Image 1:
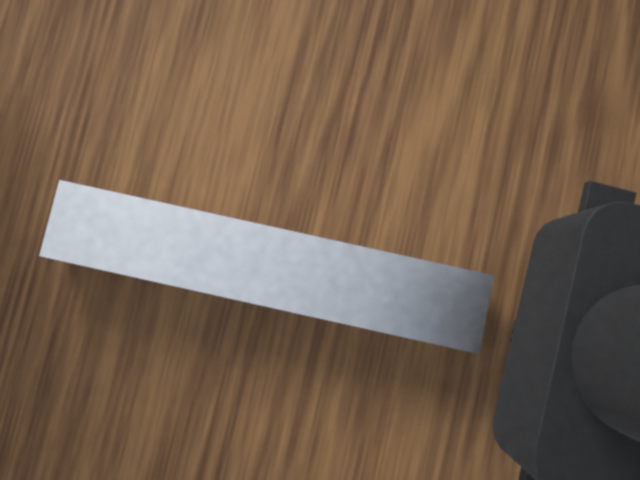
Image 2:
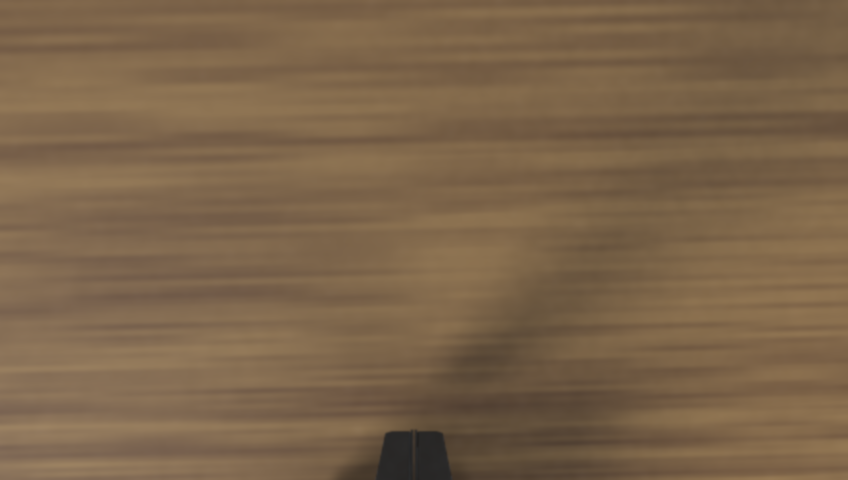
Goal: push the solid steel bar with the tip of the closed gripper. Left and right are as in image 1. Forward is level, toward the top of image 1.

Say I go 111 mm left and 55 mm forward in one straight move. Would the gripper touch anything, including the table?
Yes.
